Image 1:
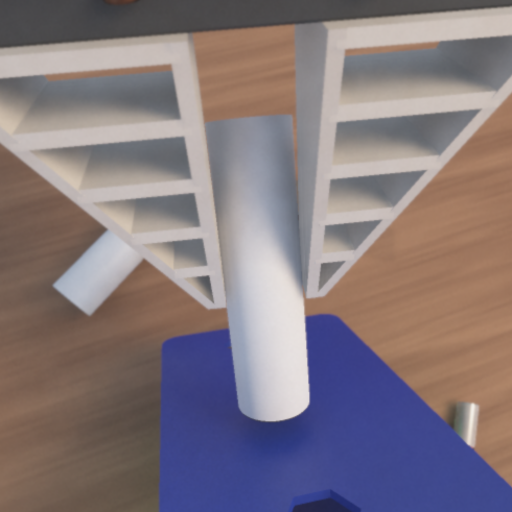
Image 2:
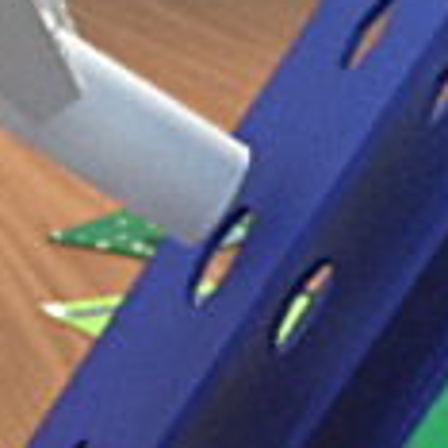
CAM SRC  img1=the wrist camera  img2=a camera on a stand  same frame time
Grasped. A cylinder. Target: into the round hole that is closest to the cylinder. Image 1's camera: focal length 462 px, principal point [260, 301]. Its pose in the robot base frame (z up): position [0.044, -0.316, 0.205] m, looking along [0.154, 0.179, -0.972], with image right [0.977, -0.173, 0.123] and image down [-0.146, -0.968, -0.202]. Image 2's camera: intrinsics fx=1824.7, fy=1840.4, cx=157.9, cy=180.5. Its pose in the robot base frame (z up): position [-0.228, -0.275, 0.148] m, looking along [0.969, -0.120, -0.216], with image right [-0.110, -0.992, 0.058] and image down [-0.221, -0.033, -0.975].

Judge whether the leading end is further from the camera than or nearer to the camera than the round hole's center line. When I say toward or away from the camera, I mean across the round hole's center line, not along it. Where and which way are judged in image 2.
nearer
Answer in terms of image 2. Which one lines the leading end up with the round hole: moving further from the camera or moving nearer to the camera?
further
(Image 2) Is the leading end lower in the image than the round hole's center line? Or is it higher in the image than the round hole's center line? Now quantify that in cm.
higher, 0.80 cm
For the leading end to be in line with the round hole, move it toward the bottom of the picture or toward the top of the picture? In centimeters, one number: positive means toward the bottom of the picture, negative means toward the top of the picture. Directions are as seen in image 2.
0.80
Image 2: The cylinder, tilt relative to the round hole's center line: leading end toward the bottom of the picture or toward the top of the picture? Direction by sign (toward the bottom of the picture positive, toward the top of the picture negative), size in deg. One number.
0
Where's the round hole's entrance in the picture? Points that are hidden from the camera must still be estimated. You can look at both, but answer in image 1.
[273, 402]
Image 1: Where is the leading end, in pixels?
[273, 400]
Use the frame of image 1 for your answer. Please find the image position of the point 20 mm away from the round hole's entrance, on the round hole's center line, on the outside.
[267, 339]
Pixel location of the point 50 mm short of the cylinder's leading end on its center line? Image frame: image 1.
[256, 212]
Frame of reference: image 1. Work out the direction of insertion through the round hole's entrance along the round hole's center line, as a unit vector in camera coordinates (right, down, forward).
[0.09, 0.94, 0.33]
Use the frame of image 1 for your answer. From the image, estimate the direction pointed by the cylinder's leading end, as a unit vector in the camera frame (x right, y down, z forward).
[0.09, 0.94, 0.33]
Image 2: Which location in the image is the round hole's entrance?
[216, 255]
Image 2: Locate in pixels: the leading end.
[216, 197]
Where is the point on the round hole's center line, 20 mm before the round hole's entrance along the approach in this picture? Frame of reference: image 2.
[117, 192]
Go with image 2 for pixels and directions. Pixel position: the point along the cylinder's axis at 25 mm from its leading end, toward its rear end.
[89, 117]
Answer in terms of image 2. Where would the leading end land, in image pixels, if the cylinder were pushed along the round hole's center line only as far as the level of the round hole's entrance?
[245, 215]
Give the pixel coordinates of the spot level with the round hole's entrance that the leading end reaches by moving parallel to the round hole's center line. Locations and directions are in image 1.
[275, 419]
